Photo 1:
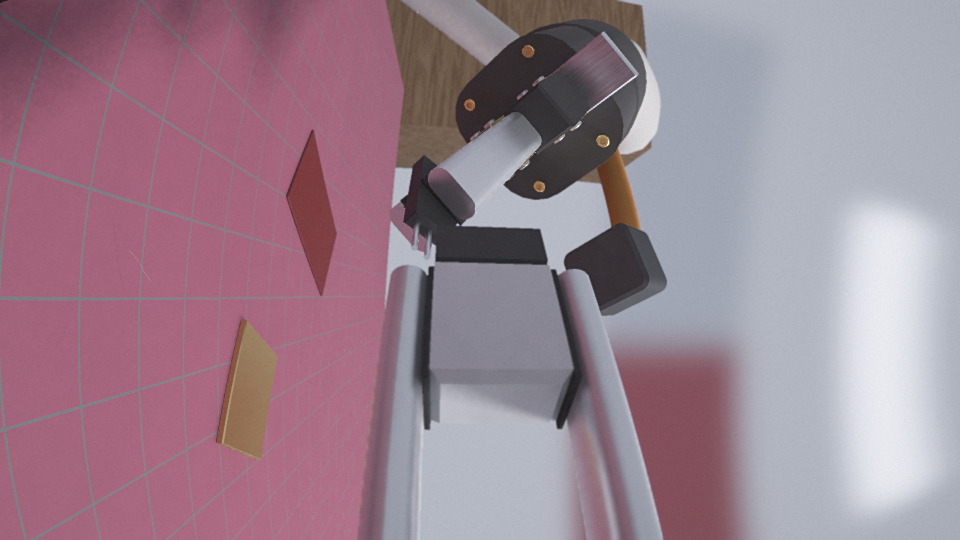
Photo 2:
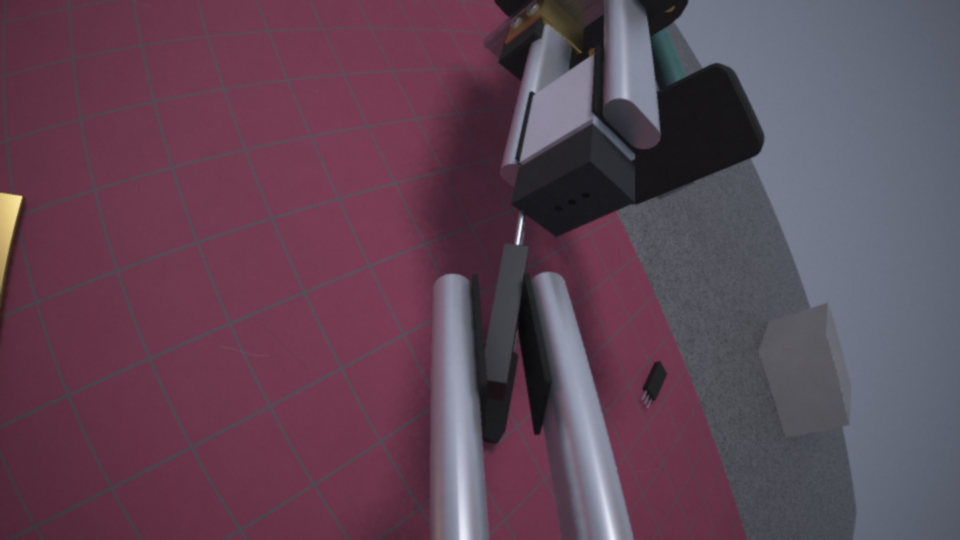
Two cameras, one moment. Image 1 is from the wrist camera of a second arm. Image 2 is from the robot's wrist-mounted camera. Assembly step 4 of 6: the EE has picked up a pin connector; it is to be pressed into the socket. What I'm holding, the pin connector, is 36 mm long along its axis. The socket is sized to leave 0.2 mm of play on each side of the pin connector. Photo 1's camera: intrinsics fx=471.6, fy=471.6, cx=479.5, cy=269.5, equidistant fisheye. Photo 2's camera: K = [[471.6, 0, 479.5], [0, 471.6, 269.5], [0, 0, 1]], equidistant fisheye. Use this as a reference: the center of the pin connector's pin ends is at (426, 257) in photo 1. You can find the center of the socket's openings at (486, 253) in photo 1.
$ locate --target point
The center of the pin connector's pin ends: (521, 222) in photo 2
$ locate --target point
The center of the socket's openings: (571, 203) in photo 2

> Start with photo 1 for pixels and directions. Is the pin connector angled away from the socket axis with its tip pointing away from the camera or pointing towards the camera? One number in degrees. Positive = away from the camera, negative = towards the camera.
1.3
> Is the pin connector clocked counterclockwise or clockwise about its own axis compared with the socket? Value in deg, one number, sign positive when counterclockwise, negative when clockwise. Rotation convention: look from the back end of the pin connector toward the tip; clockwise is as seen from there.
41.7
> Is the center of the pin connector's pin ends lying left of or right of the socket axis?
Left
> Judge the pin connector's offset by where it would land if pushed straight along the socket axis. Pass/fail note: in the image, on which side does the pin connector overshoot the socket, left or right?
Left
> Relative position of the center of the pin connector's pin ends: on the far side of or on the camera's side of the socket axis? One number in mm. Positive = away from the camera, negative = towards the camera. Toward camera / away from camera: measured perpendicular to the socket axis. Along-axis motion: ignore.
1.2
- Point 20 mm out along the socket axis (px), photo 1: (482, 203)
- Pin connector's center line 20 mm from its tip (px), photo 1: (431, 204)
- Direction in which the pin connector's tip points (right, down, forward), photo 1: [0.04, 0.65, -0.76]
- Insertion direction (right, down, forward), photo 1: [0.04, 0.63, -0.77]
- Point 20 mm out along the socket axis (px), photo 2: (560, 293)
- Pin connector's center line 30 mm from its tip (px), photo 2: (498, 358)
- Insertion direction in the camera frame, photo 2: [0.20, -0.85, 0.49]
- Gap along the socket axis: 0.4 mm
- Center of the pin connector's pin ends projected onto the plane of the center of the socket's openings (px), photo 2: (522, 220)
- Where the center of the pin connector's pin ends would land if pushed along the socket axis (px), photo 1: (426, 258)
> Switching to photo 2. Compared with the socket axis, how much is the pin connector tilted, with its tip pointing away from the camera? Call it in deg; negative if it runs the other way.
-0.7
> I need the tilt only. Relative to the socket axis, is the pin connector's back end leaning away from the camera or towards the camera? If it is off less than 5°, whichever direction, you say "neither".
neither
